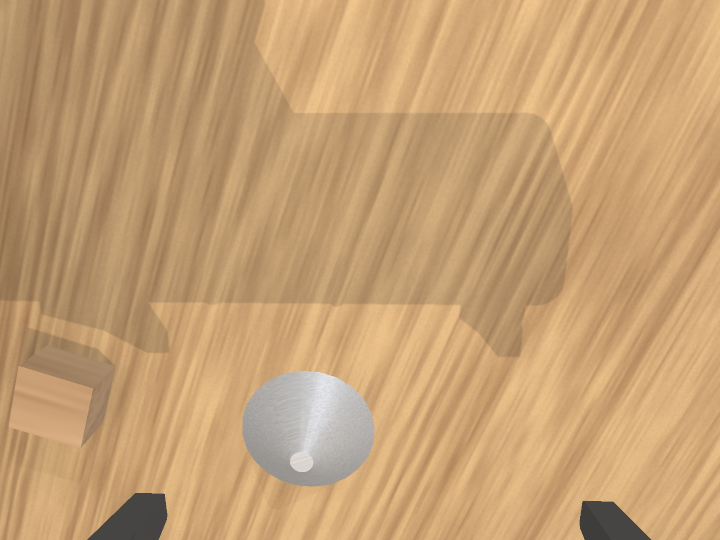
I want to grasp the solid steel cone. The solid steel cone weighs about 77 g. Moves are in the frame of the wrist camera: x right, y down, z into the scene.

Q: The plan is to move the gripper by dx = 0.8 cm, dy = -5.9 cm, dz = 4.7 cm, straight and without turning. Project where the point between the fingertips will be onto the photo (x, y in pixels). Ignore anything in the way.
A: [391, 263]

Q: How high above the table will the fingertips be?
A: -1.4 cm

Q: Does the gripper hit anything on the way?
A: Yes.
